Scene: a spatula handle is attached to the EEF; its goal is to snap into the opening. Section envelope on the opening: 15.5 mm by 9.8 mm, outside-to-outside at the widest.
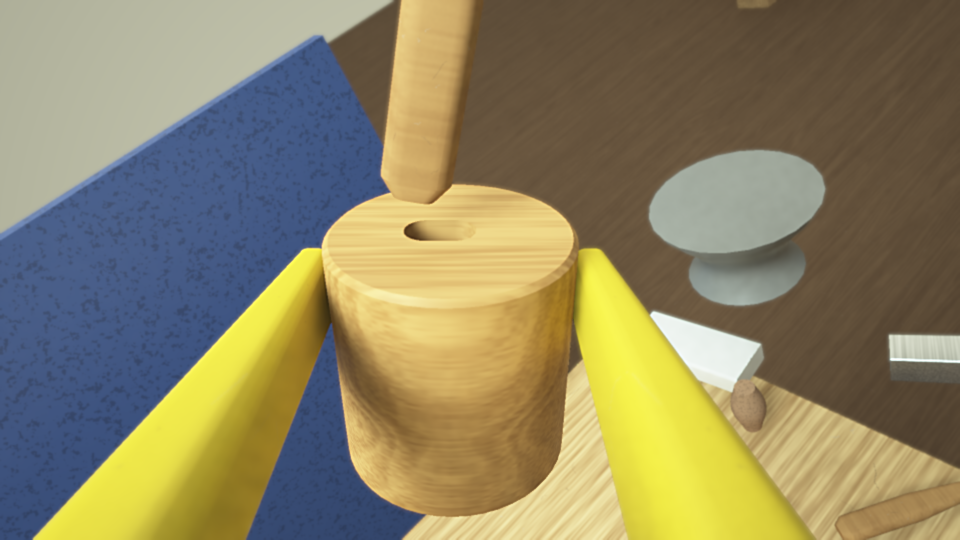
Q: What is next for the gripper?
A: Tilt the spatula handle's tail end 10.6° to the left, pivoting on its leading end. Shift the spatula handle 5 mm to the right and 1 mm away from the viewer. Then guide it straight in.
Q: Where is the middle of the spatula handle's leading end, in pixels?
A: [413, 197]
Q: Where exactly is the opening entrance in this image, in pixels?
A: [439, 230]
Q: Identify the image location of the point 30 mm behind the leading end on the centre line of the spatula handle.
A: [436, 45]
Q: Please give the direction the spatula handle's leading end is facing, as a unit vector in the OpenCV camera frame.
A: [-0.18, 0.87, 0.46]
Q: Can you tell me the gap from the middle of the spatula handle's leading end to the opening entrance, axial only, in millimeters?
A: 8 mm
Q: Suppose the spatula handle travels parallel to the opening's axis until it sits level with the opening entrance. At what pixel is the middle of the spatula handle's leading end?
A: [415, 234]
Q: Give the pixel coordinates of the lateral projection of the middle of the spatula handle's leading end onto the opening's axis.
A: [438, 194]
